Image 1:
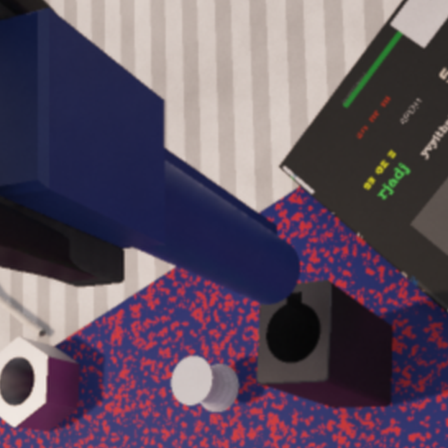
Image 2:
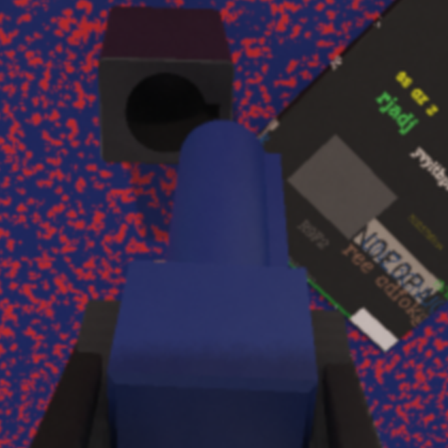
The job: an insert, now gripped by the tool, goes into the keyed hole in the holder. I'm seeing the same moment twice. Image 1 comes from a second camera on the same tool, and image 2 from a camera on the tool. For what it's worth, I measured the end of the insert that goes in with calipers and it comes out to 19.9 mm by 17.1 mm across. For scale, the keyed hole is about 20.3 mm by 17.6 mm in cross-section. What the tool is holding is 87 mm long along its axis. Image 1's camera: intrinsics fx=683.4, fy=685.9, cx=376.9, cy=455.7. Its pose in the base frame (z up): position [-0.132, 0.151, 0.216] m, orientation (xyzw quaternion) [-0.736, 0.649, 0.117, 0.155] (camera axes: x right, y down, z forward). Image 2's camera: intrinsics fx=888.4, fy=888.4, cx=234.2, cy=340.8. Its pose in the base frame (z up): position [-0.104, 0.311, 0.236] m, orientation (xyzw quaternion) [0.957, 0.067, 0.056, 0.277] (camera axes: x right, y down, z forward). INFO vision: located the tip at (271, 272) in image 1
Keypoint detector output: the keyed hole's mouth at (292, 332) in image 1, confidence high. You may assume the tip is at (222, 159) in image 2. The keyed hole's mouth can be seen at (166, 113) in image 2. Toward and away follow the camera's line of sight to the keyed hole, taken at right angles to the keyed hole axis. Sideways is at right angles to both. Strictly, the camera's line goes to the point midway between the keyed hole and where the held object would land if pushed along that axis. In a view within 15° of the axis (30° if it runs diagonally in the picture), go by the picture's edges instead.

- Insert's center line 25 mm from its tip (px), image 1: (219, 243)
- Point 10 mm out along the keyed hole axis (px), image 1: (274, 323)
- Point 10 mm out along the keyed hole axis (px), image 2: (166, 129)
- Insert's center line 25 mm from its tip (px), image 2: (220, 217)
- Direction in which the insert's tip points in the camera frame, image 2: [0.01, -0.58, 0.81]
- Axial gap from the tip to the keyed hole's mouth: 17.7 mm
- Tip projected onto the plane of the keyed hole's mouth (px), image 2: (217, 129)
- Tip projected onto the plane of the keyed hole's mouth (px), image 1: (304, 292)

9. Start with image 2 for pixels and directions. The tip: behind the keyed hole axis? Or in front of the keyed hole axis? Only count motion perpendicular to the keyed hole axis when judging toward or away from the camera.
Behind

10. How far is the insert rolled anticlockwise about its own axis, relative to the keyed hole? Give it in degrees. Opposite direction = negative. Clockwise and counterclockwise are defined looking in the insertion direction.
0.0

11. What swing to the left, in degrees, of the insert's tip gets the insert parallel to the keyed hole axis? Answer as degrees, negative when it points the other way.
4.7

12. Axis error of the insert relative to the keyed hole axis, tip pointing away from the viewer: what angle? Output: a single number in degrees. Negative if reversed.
-2.8

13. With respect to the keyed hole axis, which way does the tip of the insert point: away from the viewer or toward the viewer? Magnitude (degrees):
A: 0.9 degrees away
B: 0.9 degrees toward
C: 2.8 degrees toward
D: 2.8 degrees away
C

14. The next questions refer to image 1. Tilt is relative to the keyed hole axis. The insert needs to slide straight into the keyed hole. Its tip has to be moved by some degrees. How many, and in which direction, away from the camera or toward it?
5.0 degrees, toward the camera.

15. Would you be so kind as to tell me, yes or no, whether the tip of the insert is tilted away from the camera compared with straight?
Yes

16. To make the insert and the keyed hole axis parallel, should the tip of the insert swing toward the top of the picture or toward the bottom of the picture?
Down
